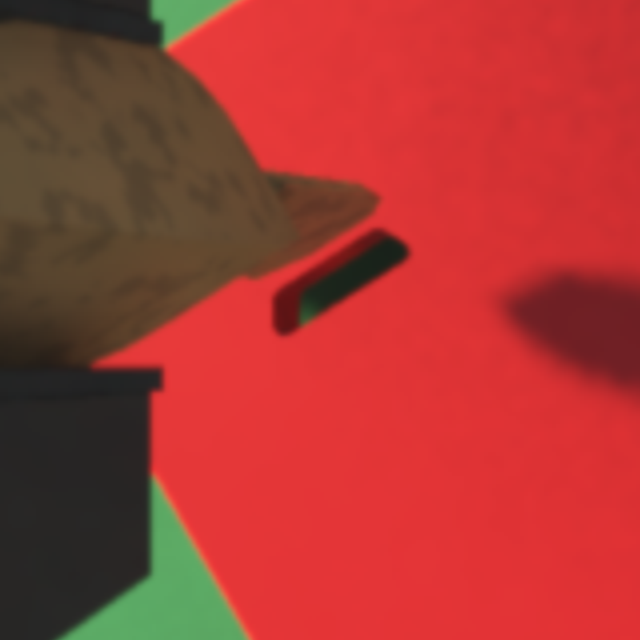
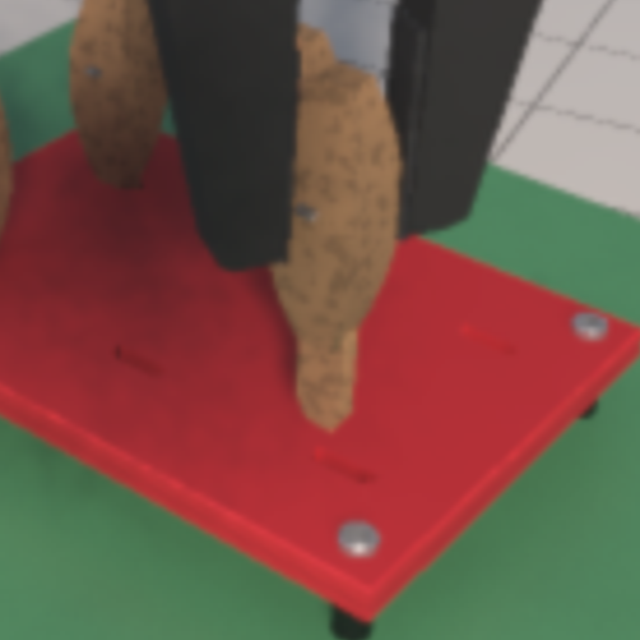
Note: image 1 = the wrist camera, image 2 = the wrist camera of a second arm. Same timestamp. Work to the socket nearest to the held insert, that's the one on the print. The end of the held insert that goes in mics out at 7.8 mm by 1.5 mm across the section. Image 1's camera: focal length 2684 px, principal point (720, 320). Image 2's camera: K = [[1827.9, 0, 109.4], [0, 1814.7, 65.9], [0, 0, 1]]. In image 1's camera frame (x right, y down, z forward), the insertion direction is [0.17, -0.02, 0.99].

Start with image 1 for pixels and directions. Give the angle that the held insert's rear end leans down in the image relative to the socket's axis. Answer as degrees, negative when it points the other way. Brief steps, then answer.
Tip at (337, 229)
30 mm back along its center line: (68, 205)
If it were straight, that would be at (109, 220)
The difference has a component of 14.8 px up in the image
At about 24.68 px/mm, that's 14.8 / 24.68 = 0.6 mm
Its rear end leans asin(0.6 / 30) = 1° that way, so its tip points down in the image
Answer: -1
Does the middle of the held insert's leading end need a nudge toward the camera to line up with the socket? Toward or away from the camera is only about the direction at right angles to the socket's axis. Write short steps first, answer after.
Image 1: tip at (337, 229), socket at (335, 279)
Image 2: tip at (319, 422), socket at (343, 466)
Let g be the gap along the axis, d the offset away from image 1's camera, and s the offset downward in image 1
s ≈ -2.6 mm
In image 1 it looks -0.1 mm out along the axis: 0.31 g + 0.95 d + 0.03 s = -0.1
In image 2 it looks 4.9 mm out along the axis: 0.77 g - 0.57 d + 0.28 s = 4.9
Solving: g = 5.9 mm, d = -1.9 mm
Answer: No
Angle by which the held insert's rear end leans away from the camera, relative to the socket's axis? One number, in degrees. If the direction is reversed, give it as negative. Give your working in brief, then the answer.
If it were straight, the held insert would be seen about 18° from end-on
It's seen about 21° from end-on
Its rear end leans 21 - 18 = 3° away from the camera, so its tip points toward the camera
Answer: 3
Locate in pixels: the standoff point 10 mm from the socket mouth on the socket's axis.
(274, 280)
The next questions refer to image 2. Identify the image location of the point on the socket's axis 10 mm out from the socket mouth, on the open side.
(347, 400)
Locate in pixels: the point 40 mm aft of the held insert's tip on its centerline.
(339, 145)
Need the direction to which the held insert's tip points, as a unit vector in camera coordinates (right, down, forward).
[0.00, 0.86, 0.51]
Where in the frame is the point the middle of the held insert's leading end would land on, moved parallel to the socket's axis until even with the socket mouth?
(317, 460)
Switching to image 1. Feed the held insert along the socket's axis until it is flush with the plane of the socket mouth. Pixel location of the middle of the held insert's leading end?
(370, 230)
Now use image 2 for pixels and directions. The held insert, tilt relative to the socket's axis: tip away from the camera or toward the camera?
Away
